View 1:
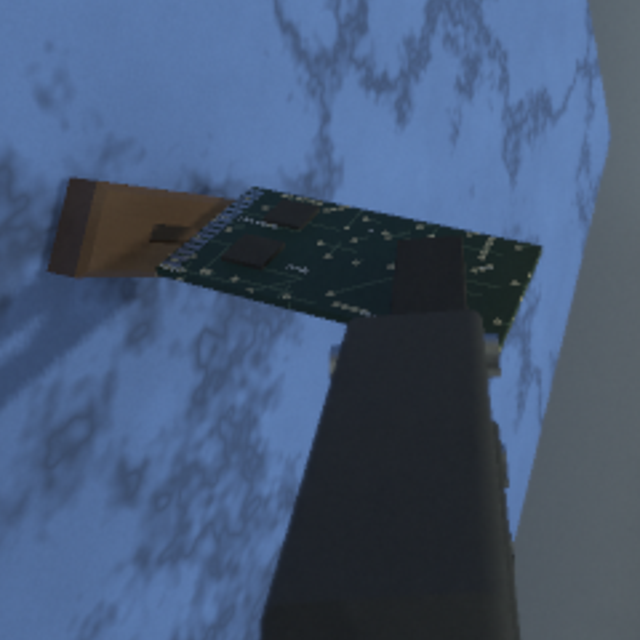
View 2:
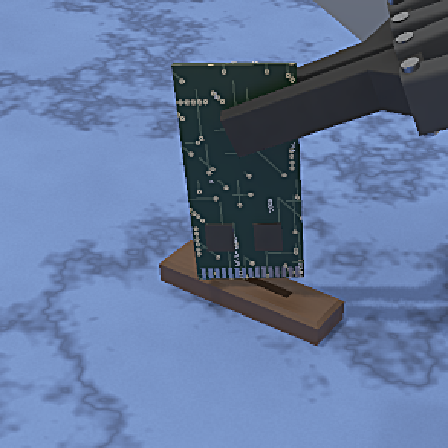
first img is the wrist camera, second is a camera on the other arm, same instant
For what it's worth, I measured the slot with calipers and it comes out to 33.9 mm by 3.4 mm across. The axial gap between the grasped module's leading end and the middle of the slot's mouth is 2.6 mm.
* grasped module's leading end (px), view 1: [207, 226]
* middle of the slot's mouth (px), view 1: [209, 236]
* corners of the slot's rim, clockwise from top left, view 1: [153, 223], [259, 232], [256, 247], [149, 242]
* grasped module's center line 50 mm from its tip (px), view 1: [447, 281]
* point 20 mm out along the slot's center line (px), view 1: [291, 251]
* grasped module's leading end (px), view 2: [251, 277]
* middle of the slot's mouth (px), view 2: [243, 276]
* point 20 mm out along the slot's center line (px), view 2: [242, 220]
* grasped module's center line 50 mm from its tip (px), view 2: [238, 114]
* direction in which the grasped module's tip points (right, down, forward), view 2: [-0.01, 0.78, 0.63]
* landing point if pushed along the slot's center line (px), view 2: [251, 284]
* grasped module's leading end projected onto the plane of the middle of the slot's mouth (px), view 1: [197, 224]
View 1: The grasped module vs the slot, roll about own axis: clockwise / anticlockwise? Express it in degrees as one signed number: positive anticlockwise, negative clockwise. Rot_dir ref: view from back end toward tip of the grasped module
31
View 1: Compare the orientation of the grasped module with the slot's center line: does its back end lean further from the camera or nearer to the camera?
further
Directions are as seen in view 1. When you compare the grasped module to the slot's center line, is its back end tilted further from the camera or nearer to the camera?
further
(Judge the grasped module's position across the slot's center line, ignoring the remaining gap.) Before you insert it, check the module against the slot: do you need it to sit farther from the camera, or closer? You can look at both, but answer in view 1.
Farther
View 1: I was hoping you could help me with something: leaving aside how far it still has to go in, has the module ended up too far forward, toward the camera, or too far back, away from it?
forward
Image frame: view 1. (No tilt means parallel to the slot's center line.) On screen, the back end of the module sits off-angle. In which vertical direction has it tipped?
Down
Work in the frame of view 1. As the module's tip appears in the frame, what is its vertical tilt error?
Tip tilted up
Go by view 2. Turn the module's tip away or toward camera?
away
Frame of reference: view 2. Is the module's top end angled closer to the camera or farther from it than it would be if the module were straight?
It's angled farther from the camera.
